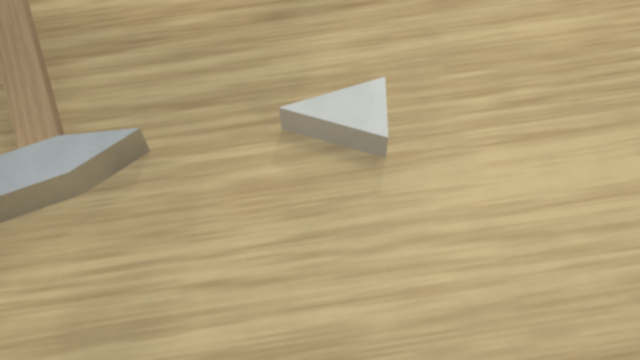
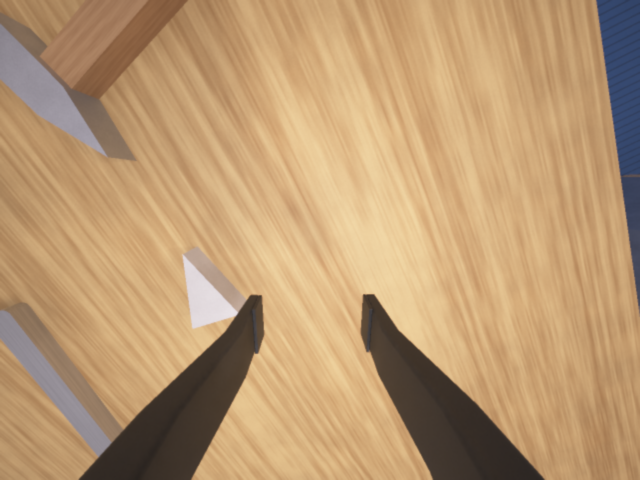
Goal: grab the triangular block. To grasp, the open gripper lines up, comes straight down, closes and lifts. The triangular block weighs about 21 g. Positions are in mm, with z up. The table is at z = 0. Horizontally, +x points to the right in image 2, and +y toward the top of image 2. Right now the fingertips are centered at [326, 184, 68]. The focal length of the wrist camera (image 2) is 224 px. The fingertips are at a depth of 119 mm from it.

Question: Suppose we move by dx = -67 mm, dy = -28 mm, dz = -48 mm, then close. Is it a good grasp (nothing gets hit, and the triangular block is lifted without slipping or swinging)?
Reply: No.

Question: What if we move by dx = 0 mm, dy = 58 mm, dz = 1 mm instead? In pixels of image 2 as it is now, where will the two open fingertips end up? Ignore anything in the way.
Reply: [255, 204] and [366, 205]

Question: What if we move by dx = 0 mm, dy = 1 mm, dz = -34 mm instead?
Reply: [274, 284] and [351, 284]

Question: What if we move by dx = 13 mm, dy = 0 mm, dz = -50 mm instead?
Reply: [295, 276] and [364, 276]

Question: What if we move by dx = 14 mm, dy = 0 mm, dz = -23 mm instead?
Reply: [294, 293] and [376, 293]

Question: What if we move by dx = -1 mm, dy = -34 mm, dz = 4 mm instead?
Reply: [263, 373] and [357, 371]

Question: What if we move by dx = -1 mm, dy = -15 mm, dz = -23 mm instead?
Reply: [270, 316] and [351, 315]

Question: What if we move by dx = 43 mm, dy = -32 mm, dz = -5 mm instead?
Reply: [342, 356] and [428, 355]

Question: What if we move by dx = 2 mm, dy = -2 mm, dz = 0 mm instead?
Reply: [267, 317] and [365, 316]
